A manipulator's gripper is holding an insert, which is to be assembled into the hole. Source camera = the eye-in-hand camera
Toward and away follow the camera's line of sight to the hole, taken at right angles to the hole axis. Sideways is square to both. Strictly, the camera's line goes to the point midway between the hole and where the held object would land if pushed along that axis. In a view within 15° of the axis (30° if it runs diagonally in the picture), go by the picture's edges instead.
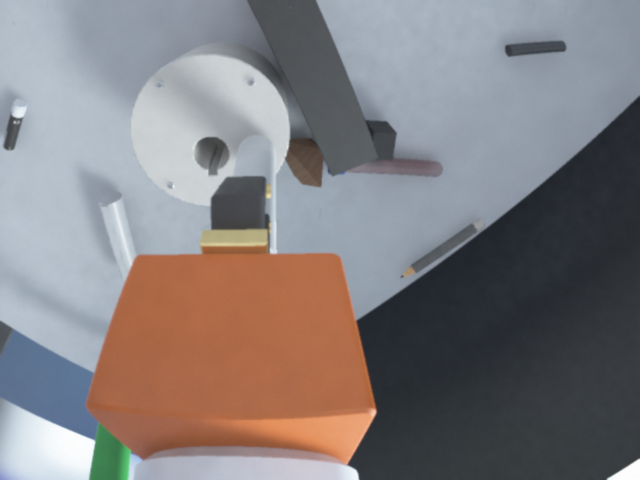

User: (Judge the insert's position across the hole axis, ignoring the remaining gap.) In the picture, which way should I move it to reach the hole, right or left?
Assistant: left

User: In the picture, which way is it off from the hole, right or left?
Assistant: right
